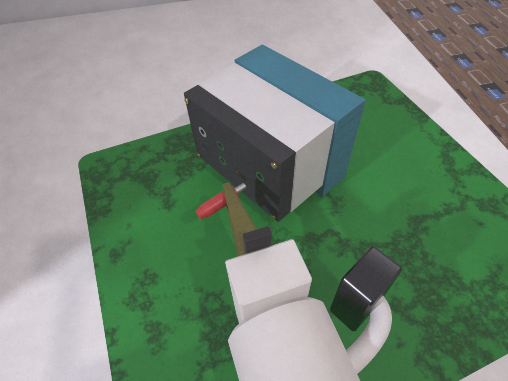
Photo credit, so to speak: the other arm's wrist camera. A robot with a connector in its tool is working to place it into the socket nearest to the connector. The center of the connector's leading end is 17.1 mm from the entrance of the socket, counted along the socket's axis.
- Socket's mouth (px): (260, 176)
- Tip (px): (245, 185)
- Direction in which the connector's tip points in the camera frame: [0.79, -0.52, 0.32]
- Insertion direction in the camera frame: [0.72, -0.56, 0.40]
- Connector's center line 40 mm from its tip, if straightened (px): (208, 212)
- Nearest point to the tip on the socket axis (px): (245, 187)
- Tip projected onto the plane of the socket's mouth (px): (259, 174)
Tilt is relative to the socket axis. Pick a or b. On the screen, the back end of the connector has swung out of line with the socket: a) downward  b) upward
b
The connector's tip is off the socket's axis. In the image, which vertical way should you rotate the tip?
Up
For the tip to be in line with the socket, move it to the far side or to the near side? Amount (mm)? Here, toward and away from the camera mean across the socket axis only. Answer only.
Far side, 1.9 mm
